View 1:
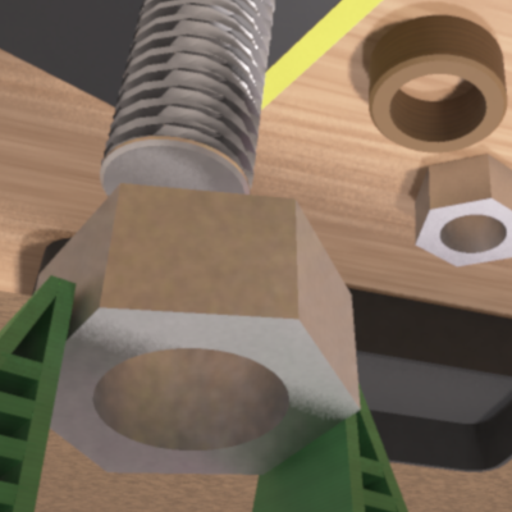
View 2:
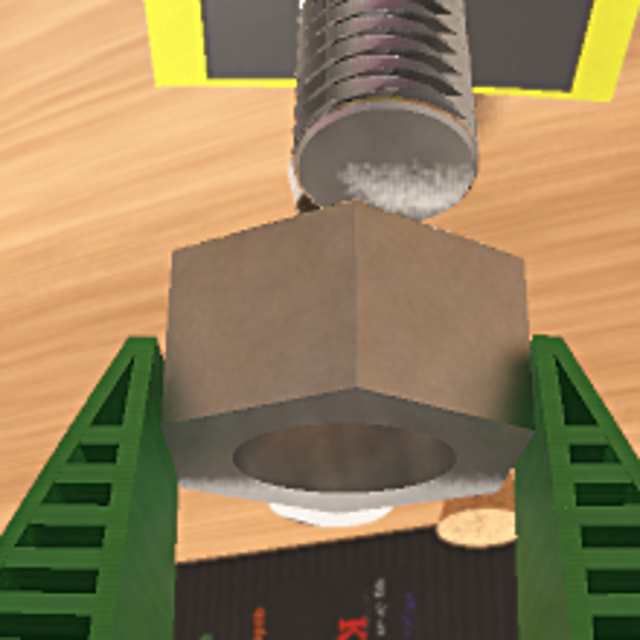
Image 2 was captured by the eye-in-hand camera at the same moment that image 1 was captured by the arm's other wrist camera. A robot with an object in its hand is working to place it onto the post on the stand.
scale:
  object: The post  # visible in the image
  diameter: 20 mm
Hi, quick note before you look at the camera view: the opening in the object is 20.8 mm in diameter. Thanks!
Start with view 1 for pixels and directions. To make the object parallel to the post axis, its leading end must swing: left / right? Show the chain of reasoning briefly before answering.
Leading end at (201, 283)
10 mm back along its center line: (197, 350)
If it were straight, that would be at (190, 356)
The difference has a component of 5.1 px right
At about 8.93 px/mm, that's 5.1 / 8.93 = 0.6 mm
Its back end leans asin(0.6 / 10) = 3° that way, so its leading end points left
Answer: right

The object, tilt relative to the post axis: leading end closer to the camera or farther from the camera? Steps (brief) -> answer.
If it were straight, the object would be seen about 59° from end-on
It's seen about 50° from end-on
Its back end leans 59 - 50 = 9° closer to the camera, so its leading end points farther from the camera
Answer: farther

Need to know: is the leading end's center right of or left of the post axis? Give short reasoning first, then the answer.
Leading end at (201, 283), post at (175, 191)
Gap along the axis ≈ 13.9 mm
Pushed straight on, it lands at (215, 193)
Its miss has a component of 40.0 px right
Scale that way ≈ 7.87 px/mm
Offset = 40.0 / 7.87 = 5.1 mm
Answer: right
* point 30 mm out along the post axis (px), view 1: (135, 404)
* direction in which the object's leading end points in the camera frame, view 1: [-0.10, -0.75, 0.66]
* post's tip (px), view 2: (386, 170)
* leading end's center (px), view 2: (344, 296)
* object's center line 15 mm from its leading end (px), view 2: (344, 441)
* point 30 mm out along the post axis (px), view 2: (390, 424)
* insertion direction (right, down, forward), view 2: [0.00, -0.89, 0.45]
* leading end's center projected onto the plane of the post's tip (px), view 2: (345, 190)
